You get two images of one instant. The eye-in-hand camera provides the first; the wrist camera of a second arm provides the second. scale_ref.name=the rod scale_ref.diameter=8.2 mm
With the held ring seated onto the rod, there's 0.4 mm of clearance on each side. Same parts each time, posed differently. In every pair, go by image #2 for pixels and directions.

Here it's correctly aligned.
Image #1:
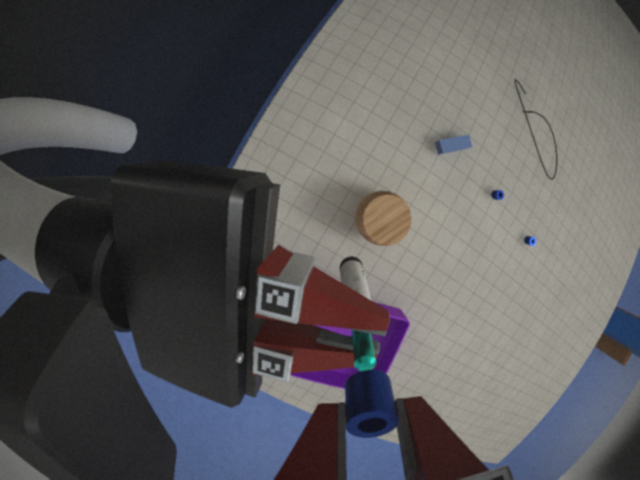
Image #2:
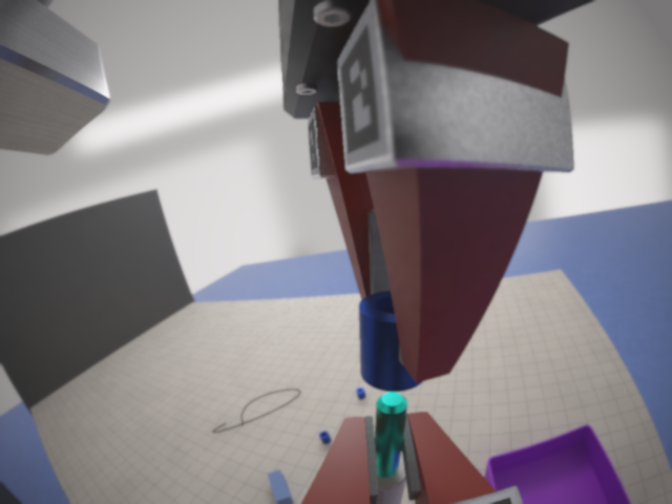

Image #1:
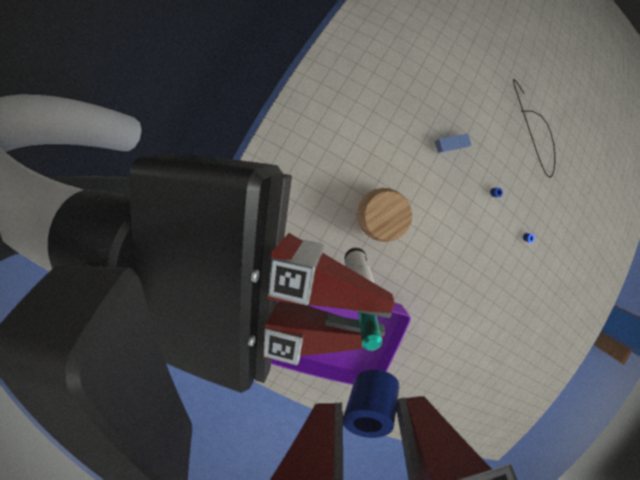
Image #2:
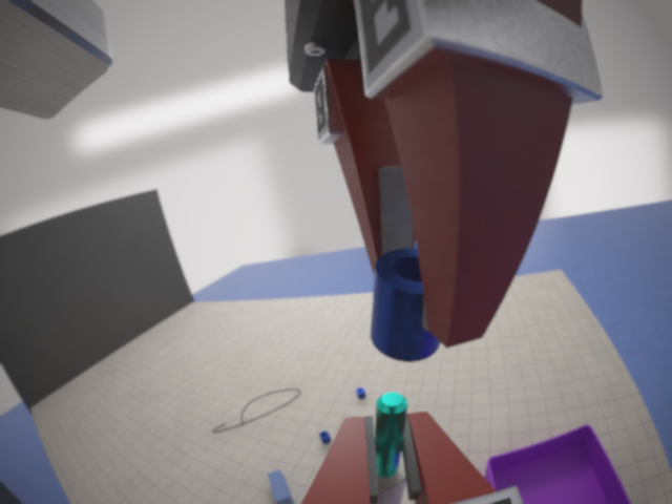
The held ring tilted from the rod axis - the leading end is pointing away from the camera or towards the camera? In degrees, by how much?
14° away
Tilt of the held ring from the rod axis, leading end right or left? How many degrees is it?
6° left
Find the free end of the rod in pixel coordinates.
(392, 398)
